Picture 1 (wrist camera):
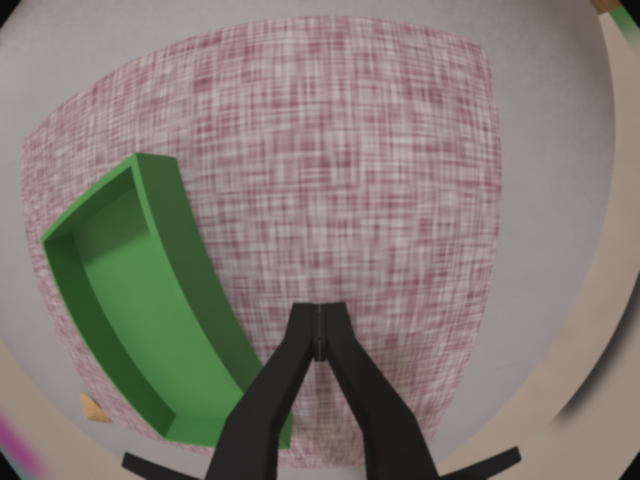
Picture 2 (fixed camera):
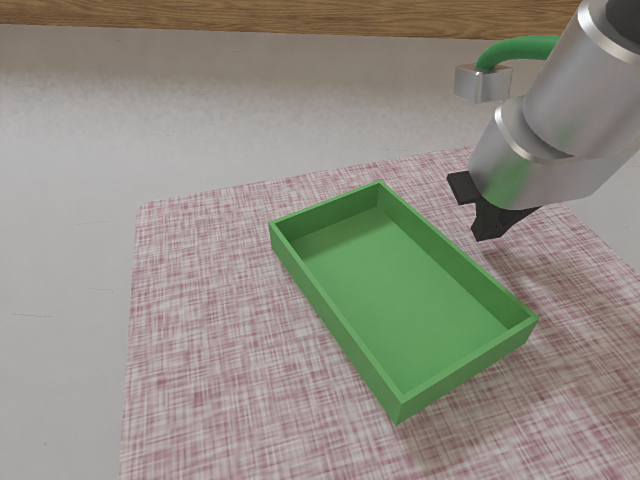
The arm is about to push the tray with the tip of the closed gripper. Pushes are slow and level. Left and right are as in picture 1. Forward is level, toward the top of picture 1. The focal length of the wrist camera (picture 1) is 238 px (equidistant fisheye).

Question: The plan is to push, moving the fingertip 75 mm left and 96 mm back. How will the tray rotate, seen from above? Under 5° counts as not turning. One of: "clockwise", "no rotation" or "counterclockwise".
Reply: clockwise

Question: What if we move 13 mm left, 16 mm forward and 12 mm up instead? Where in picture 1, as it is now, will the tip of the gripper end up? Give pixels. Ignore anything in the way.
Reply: (286, 294)

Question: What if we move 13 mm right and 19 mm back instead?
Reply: (345, 345)

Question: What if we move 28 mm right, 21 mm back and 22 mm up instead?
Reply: (386, 377)

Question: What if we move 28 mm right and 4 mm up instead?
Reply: (383, 316)

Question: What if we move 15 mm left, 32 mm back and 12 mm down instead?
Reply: (291, 351)
